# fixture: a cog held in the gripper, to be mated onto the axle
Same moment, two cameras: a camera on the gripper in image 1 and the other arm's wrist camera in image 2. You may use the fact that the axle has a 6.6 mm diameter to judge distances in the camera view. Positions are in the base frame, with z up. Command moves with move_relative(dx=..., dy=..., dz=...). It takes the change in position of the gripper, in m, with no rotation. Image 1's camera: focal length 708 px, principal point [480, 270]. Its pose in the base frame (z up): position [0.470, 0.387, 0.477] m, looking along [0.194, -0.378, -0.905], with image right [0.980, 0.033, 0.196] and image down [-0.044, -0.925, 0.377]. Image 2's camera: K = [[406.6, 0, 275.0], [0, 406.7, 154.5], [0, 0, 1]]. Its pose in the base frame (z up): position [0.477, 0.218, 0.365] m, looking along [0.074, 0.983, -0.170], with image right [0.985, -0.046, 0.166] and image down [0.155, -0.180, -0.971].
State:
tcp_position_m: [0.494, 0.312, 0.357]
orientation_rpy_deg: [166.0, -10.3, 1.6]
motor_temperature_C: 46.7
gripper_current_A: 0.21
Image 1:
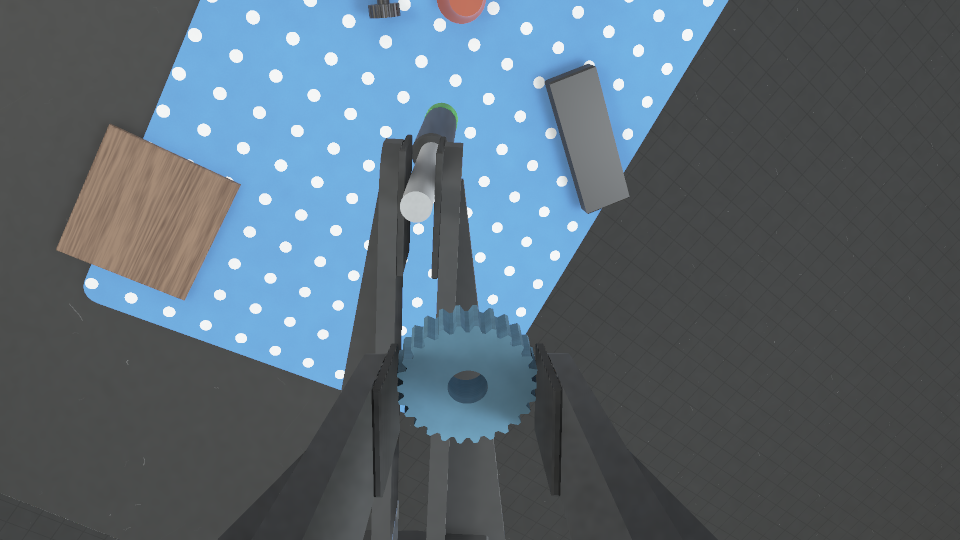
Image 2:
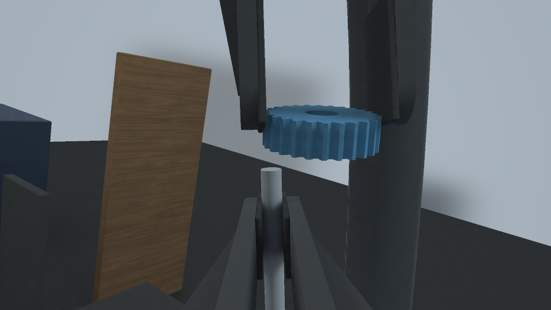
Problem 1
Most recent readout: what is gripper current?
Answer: 0.21 A

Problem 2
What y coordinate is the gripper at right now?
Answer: 0.312

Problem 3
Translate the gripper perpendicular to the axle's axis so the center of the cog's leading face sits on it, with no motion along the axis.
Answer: move_relative(dx=-0.011, dy=0.030, dz=-0.003)
